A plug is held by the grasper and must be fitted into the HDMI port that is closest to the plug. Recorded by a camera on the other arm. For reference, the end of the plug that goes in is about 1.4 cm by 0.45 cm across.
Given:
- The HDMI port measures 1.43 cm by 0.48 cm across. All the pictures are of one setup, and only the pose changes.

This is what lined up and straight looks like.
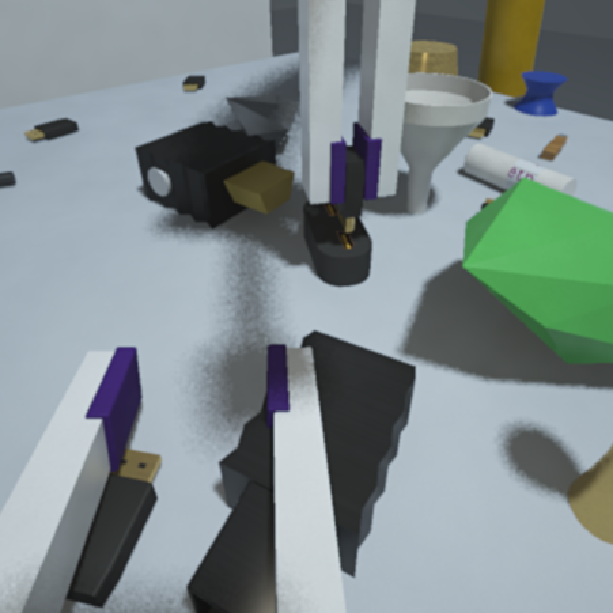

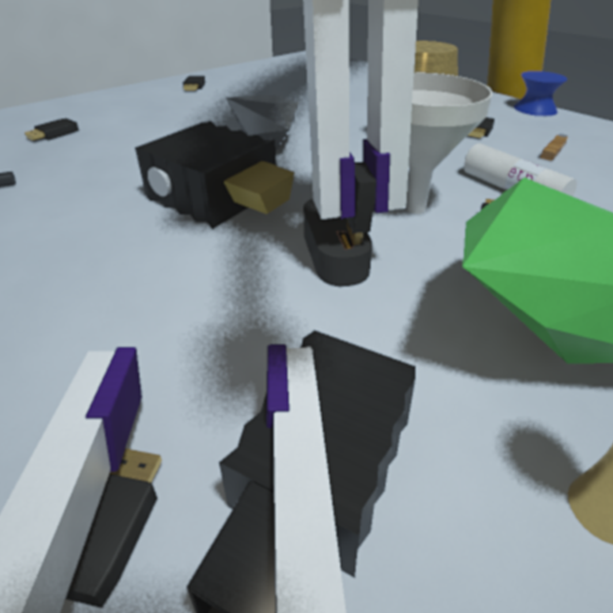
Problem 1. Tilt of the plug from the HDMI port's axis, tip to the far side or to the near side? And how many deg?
4° to the far side
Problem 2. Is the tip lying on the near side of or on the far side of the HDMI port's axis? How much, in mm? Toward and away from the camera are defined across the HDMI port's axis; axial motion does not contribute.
3 mm to the far side
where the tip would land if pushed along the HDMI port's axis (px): (354, 237)

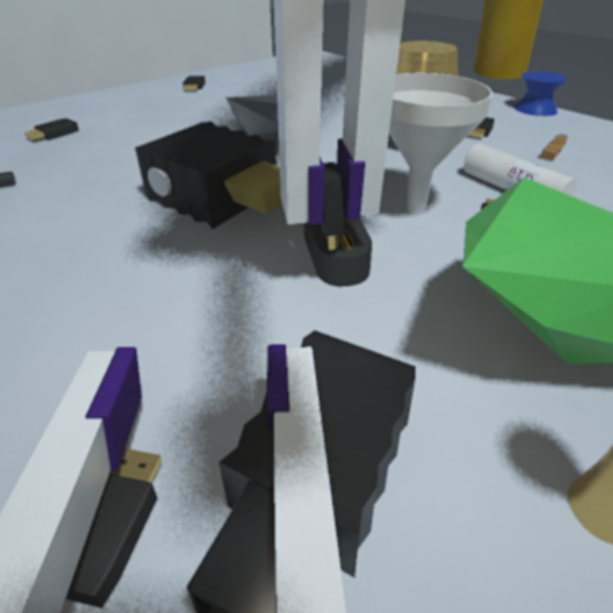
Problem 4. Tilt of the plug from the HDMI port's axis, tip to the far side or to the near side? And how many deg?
1° to the far side
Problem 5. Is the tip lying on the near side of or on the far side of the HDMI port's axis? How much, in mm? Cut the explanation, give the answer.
7 mm to the near side
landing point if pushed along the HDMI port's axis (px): (331, 247)

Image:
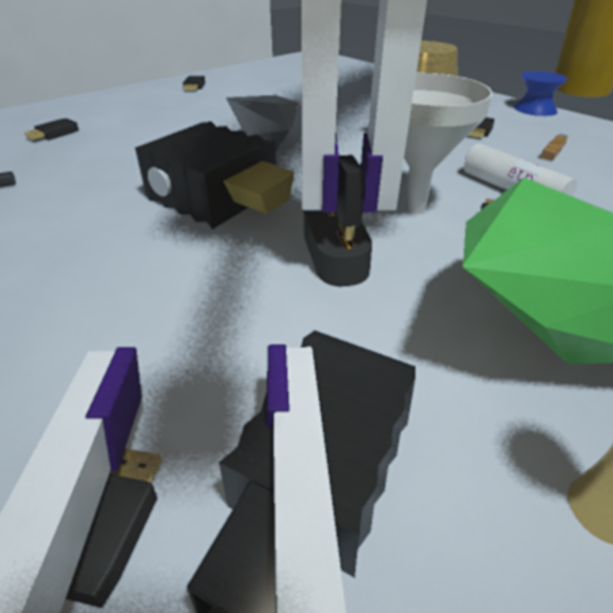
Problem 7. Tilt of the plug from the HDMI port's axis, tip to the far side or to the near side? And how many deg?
0°
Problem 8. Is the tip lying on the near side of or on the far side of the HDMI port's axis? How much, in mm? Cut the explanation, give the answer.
0 mm
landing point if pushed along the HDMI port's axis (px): (346, 240)
